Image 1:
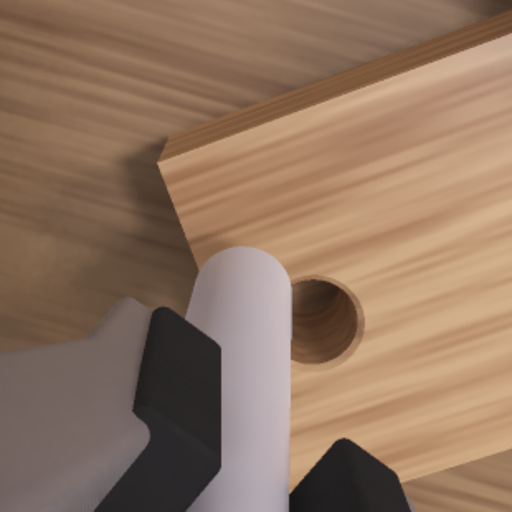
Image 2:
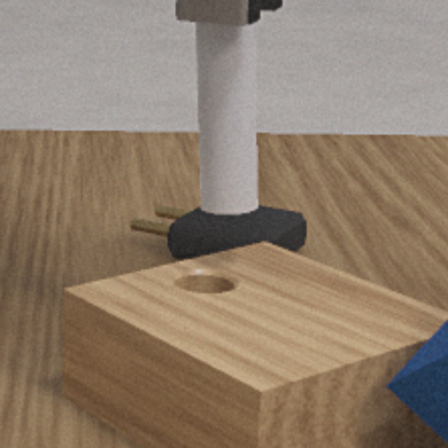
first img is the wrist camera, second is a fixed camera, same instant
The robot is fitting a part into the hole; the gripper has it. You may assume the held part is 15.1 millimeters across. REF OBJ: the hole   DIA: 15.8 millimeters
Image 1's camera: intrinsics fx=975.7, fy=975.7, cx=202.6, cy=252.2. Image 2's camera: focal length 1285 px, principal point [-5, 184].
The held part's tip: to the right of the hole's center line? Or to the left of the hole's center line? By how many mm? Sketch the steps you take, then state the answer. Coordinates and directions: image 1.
Tip at [242, 292], hole at [313, 324]
Gap along the axis ≈ 16.0 mm
Pushed straight in, it lands at [242, 263]
Its miss has a component of 62.4 px left
Scale that way ≈ 5.8 px/mm
Offset = 62.4 / 5.8 = 10.8 mm
Answer: left, 10.8 mm

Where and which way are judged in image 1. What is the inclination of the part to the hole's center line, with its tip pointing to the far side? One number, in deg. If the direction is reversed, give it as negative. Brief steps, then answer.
If it were straight, the part would be seen about 18° from end-on
It's seen about 21° from end-on
Its back end leans 21 - 18 = 3° to the far side, so its tip points to the near side
Answer: -3

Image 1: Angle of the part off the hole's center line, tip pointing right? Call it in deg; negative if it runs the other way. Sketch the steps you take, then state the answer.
Tip at [242, 292]
50 mm back along its center line: [219, 459]
If it were straight, that would be at [244, 436]
The difference has a component of 28.8 px left
At about 9.33 px/mm, that's 28.8 / 9.33 = 3.1 mm
Its back end leans asin(3.1 / 50) = 4° that way, so its tip points right
Answer: 4

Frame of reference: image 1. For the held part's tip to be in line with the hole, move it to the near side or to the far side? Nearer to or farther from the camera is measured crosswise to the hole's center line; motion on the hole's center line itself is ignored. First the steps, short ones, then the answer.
Image 1: tip at [242, 292], hole at [313, 324]
Image 2: tip at [229, 206], hole at [204, 281]
Let g be the gap along the axis, d the offset away from image 1's camera, and s the offset to the right in image 1
s ≈ -10.8 mm
In image 1 it looks -7.1 mm out along the axis: 0.34 g + 0.94 d + 0.09 s = -7.1
In image 2 it looks 20.4 mm out along the axis: 0.94 g - 0.17 d - 0.3 s = 20.4
Solving: g = 16.0 mm, d = -12.3 mm
Answer: far side

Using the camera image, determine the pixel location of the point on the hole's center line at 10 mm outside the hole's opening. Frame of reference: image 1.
[317, 345]

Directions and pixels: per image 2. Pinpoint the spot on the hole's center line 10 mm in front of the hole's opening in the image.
[206, 245]

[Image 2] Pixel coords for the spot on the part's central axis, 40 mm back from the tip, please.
[225, 59]

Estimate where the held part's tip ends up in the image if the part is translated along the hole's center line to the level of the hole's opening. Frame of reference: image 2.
[226, 262]

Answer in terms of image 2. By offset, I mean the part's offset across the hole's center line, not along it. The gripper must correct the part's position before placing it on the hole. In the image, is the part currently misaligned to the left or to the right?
To the right

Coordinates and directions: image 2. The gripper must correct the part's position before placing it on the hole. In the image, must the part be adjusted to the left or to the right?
To the left
